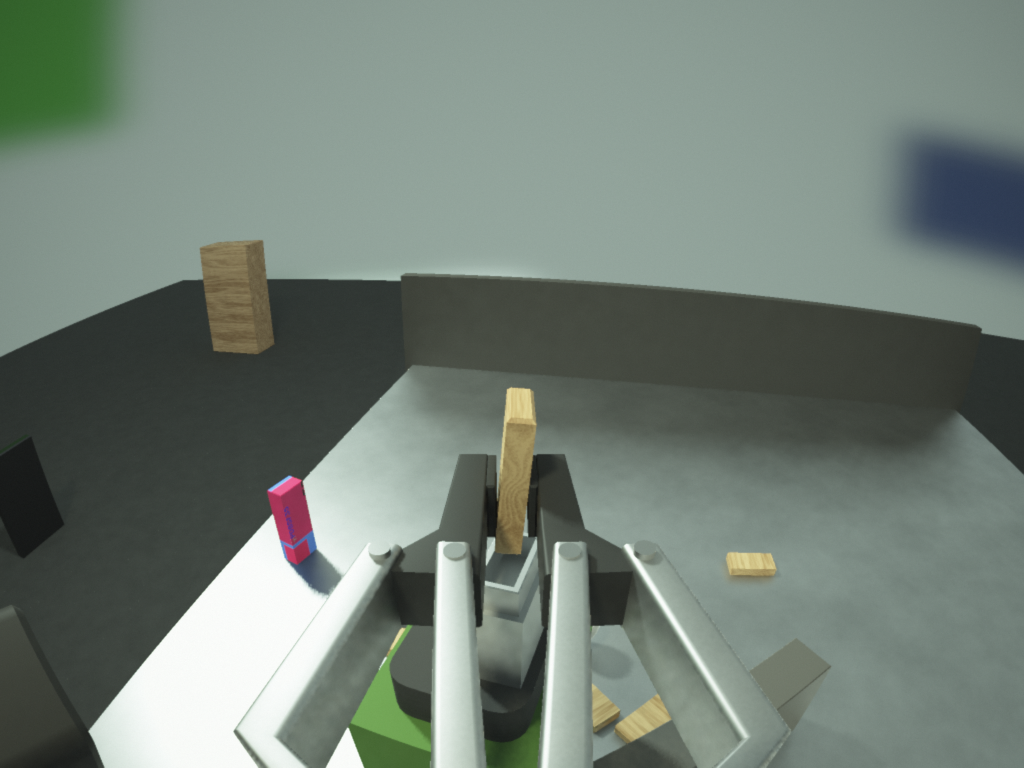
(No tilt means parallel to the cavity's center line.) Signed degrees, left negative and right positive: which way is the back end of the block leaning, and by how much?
+4°

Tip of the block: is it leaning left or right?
Left.

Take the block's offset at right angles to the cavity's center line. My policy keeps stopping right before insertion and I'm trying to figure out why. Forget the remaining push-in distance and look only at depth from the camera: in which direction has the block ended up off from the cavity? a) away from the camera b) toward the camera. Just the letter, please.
b

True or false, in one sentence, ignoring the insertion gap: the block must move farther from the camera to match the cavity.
True, it must move farther from the camera.

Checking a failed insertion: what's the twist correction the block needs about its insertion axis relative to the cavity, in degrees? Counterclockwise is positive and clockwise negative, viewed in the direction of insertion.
-17°
